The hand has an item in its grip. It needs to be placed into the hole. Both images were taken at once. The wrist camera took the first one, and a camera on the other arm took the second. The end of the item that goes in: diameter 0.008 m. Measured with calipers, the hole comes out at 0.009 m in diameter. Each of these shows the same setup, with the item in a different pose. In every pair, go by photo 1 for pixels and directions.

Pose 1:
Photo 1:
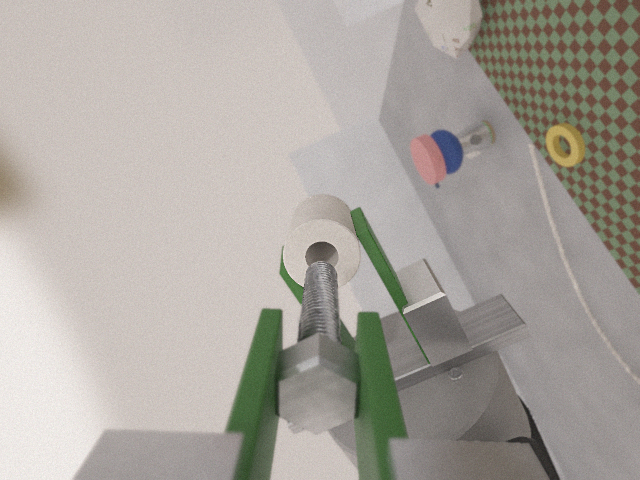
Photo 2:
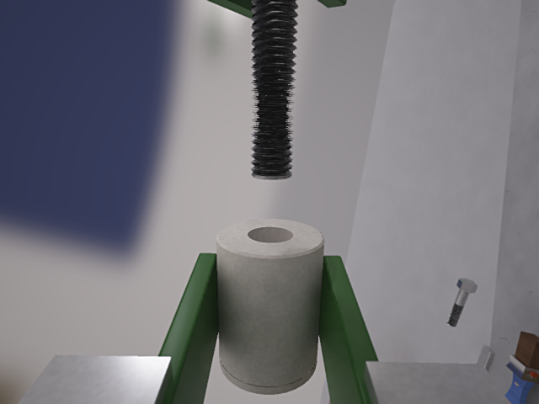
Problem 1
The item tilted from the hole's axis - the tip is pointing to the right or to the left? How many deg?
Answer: 0.0 degrees
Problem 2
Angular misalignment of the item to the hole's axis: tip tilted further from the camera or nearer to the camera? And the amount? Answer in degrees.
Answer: 0.0 degrees
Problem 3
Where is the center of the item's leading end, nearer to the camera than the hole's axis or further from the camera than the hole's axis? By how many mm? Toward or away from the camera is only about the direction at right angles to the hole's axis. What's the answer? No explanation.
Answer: 0.0 mm
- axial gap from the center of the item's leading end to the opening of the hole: 11.7 mm

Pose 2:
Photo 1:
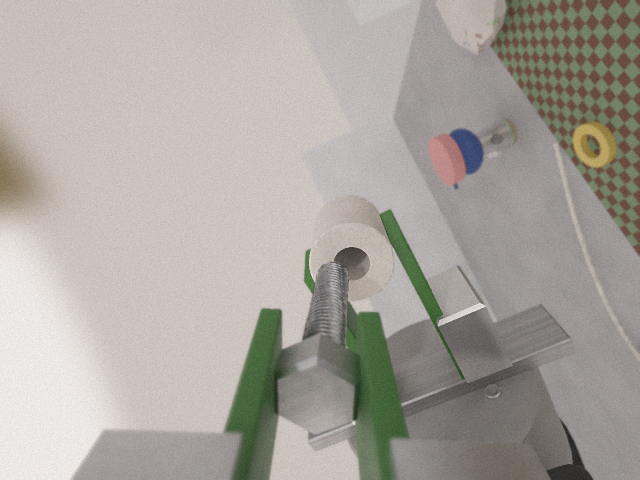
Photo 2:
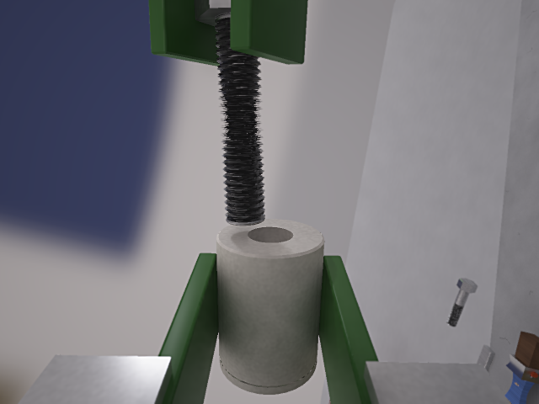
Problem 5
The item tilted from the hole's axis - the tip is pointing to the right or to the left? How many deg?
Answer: 2.7 degrees right
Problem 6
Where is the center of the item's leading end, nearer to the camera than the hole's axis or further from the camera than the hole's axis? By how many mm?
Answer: 1.8 mm further
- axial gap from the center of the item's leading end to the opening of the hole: 2.7 mm
